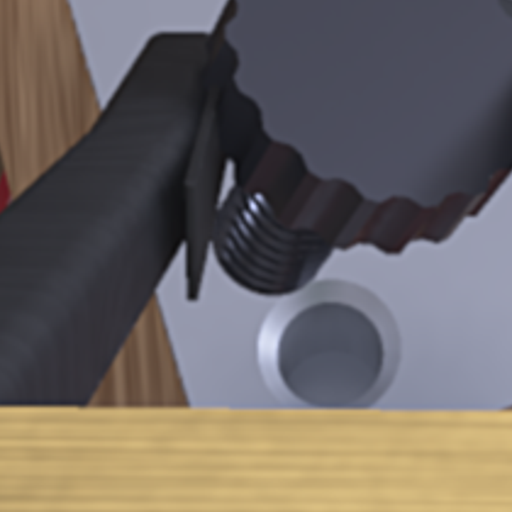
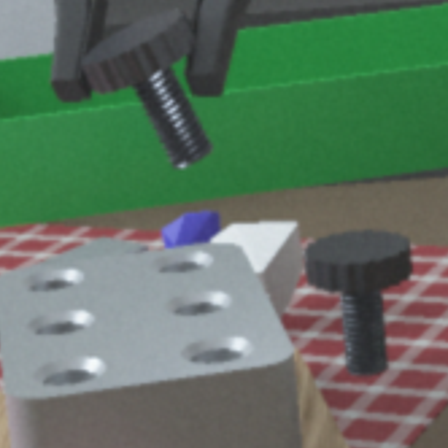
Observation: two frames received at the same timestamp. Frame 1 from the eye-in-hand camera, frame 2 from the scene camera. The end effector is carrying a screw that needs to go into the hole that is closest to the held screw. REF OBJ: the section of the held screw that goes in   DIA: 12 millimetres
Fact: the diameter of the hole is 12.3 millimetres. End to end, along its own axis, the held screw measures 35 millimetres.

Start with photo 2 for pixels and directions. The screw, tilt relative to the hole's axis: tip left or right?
right
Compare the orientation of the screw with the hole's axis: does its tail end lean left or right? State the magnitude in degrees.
left, 21 deg
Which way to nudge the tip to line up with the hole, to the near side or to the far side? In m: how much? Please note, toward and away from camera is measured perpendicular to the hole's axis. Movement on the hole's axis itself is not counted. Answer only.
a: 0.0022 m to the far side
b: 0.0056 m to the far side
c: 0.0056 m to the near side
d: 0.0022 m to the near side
a
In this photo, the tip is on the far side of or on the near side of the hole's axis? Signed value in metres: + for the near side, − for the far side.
0.0022
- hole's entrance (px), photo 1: (329, 347)
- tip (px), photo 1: (265, 244)
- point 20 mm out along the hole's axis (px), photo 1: (326, 280)
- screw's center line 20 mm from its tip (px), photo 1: (331, 142)
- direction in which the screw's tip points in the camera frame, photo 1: [-0.36, 0.63, 0.69]
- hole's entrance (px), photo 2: (181, 262)
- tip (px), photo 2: (193, 157)
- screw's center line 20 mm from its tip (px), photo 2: (158, 88)
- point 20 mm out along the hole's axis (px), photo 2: (174, 186)
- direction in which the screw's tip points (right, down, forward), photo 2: [0.43, 0.88, 0.19]
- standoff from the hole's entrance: 0.0277 m
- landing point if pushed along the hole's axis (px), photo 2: (203, 262)
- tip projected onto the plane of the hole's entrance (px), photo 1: (277, 341)
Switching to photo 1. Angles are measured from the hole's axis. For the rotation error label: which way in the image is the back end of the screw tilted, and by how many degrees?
Right, 20°
